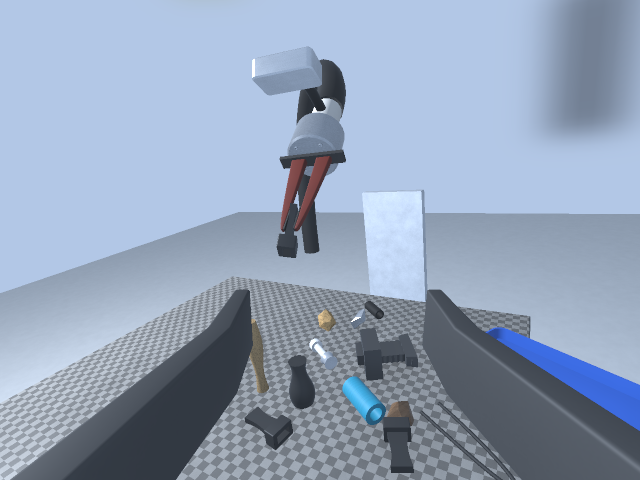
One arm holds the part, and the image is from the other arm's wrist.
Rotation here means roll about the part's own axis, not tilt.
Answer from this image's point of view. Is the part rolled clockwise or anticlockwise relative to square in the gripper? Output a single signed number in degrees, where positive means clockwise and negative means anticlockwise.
19

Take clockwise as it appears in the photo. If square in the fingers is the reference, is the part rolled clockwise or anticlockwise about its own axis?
clockwise

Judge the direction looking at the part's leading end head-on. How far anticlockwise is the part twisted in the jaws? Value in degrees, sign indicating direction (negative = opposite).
-19
